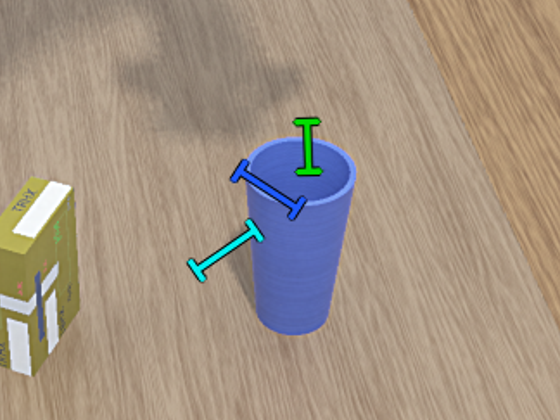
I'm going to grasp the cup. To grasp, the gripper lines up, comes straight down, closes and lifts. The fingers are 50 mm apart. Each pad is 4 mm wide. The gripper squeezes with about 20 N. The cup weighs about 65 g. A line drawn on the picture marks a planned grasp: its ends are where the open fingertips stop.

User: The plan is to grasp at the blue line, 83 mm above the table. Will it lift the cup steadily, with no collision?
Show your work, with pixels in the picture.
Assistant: Open fingertips: (239, 170) and (297, 208)
Way in: clear.
The fingers overlap it by 30 mm from their tips.
Width at the pads: 6 mm
Once gripped, the pads press on it head-on.
Weight: about 65 g
Center of mass: (296, 244), 30 mm horizontally from the middle of where it's gripped
The pads can hold that.
Answer: Yes
